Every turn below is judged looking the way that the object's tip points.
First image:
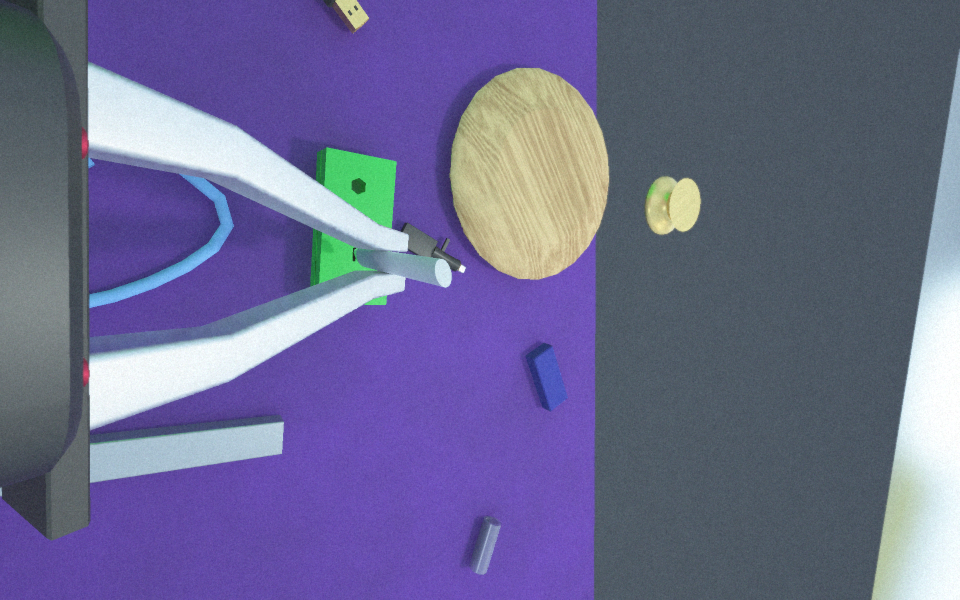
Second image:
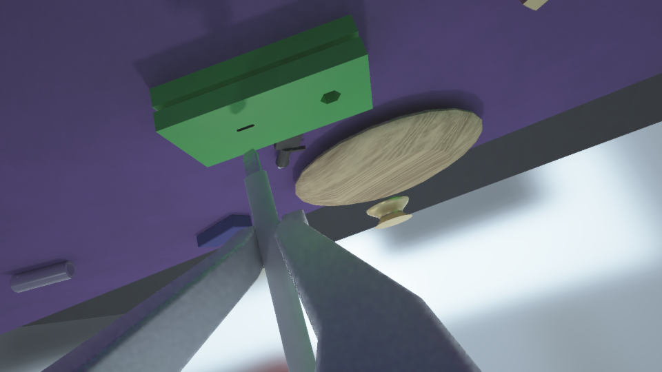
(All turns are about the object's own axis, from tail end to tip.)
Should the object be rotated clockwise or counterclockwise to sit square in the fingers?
Clockwise
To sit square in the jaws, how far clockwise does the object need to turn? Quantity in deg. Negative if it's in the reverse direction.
23
